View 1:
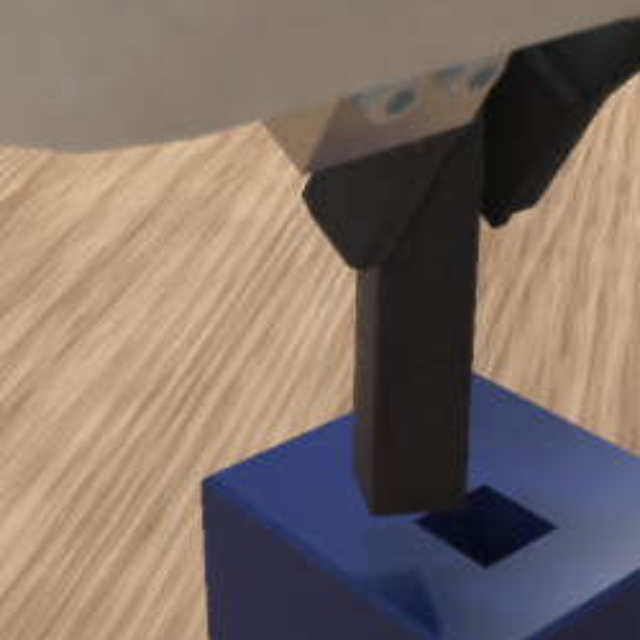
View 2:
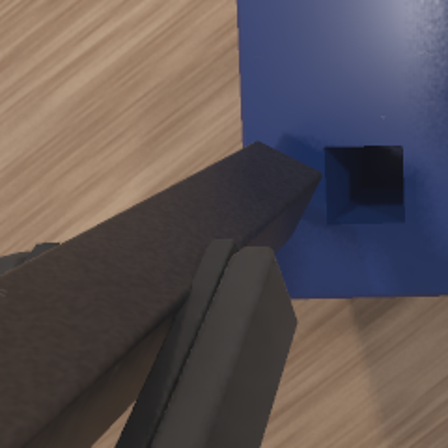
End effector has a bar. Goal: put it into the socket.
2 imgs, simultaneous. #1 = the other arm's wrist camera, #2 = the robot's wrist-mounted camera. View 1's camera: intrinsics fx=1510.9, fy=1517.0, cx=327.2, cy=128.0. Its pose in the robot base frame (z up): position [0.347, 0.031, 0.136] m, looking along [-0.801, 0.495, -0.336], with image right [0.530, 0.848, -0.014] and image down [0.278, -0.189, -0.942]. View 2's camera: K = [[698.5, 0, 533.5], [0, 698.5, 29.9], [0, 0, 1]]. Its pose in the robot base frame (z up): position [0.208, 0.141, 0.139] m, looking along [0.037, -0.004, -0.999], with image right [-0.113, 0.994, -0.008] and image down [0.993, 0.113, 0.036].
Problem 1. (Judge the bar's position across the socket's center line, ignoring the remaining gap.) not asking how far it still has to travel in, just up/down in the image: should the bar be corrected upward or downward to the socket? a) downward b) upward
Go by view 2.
a
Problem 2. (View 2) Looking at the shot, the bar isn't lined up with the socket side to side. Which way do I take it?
Right
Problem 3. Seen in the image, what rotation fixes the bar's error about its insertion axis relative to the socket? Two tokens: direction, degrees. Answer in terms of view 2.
anticlockwise 29
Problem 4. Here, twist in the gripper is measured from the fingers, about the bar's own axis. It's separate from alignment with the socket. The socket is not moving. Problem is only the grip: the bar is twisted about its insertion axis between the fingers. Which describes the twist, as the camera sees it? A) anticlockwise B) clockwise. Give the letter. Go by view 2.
B
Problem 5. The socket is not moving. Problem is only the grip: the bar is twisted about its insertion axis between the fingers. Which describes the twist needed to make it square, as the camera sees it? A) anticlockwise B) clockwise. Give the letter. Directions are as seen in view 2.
A
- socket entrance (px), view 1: (485, 524)
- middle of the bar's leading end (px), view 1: (407, 487)
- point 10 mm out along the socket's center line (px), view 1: (487, 443)
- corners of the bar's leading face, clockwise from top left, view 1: (350, 466), (441, 458), (467, 508), (370, 517)
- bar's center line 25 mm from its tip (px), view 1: (415, 263)
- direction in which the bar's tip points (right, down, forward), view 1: [-0.02, 0.95, 0.31]
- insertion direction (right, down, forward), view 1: [0.01, 0.94, 0.34]
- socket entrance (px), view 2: (364, 185)
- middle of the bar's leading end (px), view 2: (272, 190)
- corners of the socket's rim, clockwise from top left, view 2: (324, 147), (402, 145), (405, 223), (326, 224)
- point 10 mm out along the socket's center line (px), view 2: (345, 205)
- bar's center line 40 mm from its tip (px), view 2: (88, 331)
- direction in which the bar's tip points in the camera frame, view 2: [-0.04, -0.03, 1.00]
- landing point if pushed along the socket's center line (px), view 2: (294, 175)
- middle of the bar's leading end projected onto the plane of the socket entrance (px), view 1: (406, 554)
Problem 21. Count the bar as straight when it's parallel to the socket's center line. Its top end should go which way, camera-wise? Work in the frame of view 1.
Toward the camera.
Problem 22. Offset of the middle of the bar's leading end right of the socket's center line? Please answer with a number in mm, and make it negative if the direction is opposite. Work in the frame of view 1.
-8
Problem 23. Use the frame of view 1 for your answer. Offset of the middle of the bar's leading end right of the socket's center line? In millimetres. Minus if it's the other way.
-8
